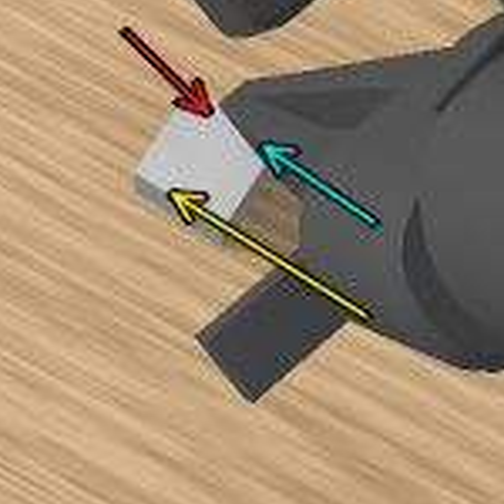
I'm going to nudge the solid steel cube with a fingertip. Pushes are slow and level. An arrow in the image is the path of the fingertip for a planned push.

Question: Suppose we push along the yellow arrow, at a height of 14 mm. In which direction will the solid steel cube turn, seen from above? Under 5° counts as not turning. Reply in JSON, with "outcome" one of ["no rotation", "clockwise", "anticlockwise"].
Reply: {"outcome": "clockwise"}

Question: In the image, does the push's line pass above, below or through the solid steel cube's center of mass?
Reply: Below it

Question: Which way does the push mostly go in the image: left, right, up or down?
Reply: left

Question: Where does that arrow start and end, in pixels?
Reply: From (366, 316) to (174, 194)
